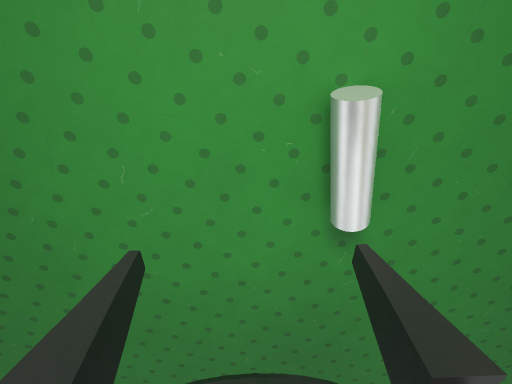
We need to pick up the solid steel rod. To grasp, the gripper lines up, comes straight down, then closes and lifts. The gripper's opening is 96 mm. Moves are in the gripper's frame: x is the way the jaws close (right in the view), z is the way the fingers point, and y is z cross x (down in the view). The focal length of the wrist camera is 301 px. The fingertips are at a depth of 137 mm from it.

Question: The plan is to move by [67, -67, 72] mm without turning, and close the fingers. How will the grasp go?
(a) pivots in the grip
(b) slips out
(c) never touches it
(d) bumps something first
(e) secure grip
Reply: c
